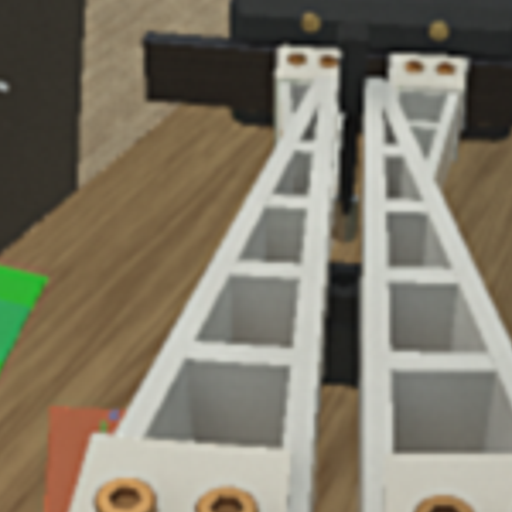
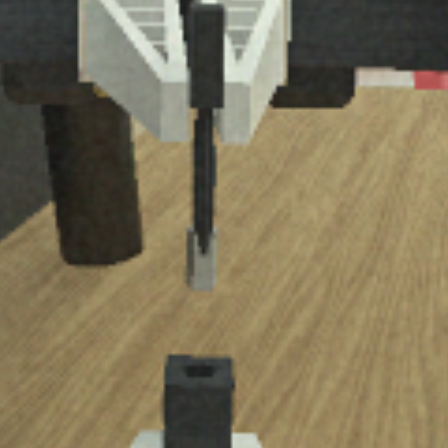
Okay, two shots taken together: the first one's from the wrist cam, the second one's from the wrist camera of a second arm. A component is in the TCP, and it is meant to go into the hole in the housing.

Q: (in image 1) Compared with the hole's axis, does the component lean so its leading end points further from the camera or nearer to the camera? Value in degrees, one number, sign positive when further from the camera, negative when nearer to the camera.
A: -1

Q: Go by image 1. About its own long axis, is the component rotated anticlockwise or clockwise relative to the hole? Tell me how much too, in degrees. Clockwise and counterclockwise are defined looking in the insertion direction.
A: Can't tell exactly from this view: probably between 25 deg clockwise and 29 deg anticlockwise. A closer look or another angle would help.

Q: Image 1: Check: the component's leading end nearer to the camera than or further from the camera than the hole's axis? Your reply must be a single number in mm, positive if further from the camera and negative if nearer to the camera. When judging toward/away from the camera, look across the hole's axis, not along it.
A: -2.9

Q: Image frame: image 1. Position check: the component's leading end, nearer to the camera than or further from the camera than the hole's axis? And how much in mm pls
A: nearer, 2.9 mm
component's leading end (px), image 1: (344, 236)
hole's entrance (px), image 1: (343, 278)
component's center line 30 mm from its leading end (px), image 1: (351, 78)
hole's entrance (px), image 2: (199, 370)
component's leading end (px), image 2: (201, 285)
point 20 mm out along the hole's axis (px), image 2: (202, 232)
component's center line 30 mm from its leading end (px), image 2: (205, 68)
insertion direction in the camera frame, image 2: [-0.03, 0.93, 0.37]
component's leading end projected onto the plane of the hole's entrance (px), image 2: (199, 361)
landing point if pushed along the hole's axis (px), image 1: (342, 288)
